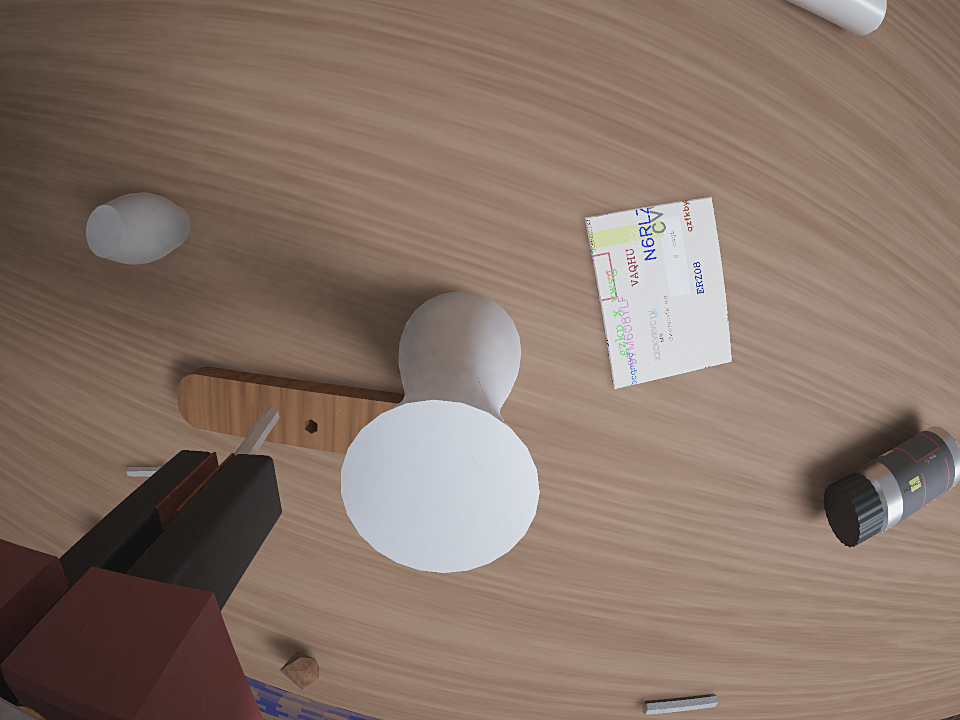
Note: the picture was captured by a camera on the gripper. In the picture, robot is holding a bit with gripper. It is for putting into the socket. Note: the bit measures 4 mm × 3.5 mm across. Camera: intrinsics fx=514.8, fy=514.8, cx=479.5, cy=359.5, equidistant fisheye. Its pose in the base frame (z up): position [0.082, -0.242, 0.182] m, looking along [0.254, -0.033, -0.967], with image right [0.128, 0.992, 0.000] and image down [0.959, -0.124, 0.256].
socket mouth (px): (310,426)
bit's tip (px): (272,413)
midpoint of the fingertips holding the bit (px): (229,482)
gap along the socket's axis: 31.1 mm
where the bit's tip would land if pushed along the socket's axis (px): (311,376)
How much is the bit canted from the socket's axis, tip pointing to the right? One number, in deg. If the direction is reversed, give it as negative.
2
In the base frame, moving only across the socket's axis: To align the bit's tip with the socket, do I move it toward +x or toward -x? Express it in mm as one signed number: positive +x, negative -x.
15.7
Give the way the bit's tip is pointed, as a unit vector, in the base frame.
[-0.17, 0.05, -0.98]
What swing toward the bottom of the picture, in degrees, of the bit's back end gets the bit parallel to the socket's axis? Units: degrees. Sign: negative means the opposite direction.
-10
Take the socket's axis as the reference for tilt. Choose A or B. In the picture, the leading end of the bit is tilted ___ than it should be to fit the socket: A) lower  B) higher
B
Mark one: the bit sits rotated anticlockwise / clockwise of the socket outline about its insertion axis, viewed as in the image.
anticlockwise
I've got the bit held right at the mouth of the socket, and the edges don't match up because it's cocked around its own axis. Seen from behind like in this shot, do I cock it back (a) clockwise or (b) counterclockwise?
a
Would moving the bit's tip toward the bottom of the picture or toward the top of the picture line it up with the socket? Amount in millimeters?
16.0 mm down
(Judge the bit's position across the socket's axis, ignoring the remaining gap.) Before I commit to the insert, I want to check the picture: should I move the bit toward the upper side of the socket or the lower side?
Move it toward the lower side in the picture.
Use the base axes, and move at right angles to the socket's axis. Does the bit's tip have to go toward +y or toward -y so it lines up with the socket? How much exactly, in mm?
3.9 mm -y
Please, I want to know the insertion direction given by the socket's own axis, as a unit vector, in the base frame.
[0.00, 0.00, -1.00]
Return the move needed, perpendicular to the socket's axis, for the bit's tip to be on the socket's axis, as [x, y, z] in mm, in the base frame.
[15.7, -3.9, 0.0]
